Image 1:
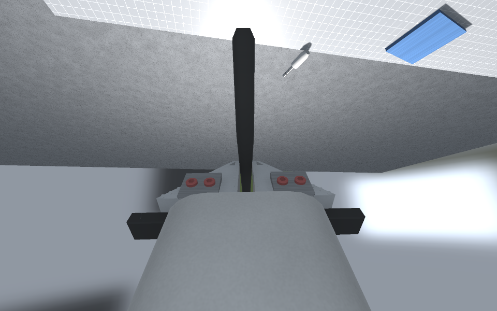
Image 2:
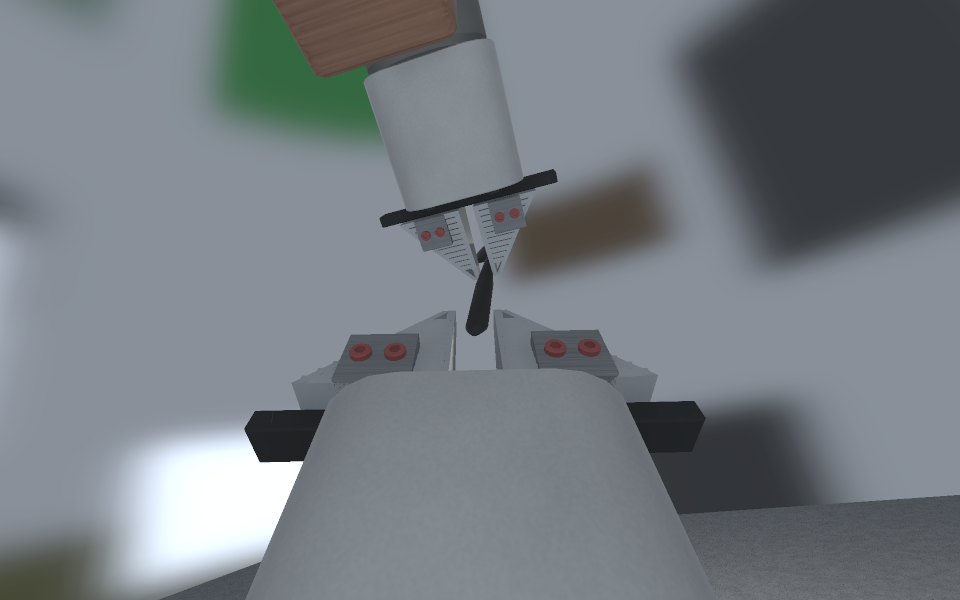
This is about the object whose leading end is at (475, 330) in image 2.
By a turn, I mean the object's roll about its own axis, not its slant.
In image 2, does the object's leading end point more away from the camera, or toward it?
Toward
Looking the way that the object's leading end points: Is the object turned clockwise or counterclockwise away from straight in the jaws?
Clockwise
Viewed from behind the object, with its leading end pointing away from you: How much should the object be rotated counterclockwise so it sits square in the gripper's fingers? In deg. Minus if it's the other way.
18
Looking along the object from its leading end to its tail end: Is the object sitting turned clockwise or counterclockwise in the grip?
Counterclockwise
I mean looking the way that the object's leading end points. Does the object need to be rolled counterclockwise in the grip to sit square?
Yes
